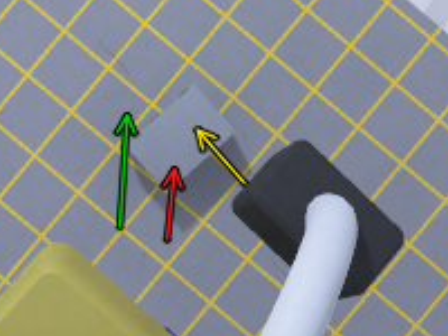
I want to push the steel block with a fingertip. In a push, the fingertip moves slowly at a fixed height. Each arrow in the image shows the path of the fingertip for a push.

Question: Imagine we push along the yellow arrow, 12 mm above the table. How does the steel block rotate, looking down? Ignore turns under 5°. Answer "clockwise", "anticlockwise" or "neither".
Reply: anticlockwise
